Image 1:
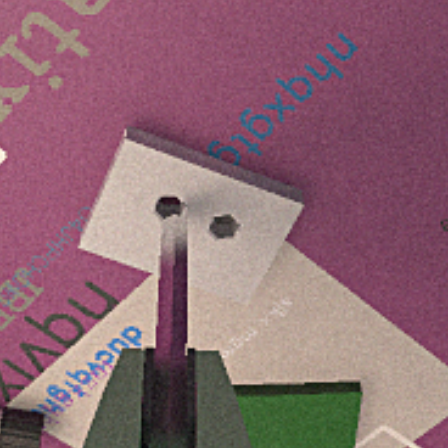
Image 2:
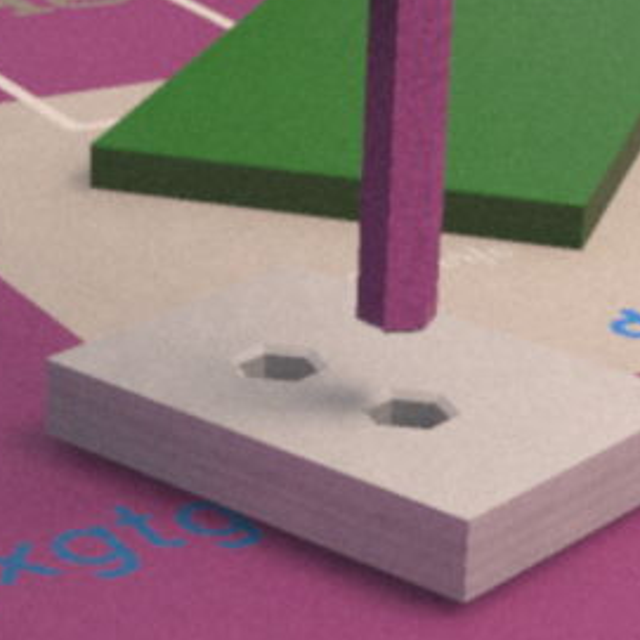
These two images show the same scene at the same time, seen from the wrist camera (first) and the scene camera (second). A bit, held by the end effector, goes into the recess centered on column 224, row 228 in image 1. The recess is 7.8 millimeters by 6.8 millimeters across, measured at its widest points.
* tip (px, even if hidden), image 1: [174, 225]
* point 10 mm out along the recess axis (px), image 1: [225, 250]
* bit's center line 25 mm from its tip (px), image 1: [172, 286]
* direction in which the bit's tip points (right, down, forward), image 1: [0.01, -0.44, 0.90]
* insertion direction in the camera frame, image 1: [0.01, -0.44, 0.90]
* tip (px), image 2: [396, 321]
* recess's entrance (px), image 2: [278, 362]
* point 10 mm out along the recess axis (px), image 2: [281, 259]
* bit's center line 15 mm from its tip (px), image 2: [403, 157]
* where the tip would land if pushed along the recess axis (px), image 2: [392, 407]
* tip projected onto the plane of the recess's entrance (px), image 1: [175, 207]
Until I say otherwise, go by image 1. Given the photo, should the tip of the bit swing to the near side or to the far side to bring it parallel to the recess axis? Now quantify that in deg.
0°
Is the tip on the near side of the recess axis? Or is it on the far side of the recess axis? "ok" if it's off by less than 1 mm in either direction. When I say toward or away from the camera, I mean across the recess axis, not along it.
near side
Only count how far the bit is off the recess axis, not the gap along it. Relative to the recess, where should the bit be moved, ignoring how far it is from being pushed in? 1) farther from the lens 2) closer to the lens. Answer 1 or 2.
1
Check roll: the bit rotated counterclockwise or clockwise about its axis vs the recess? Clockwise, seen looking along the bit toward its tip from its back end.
counterclockwise
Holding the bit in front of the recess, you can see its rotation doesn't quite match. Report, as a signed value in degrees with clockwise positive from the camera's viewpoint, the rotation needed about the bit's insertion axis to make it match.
+22 degrees
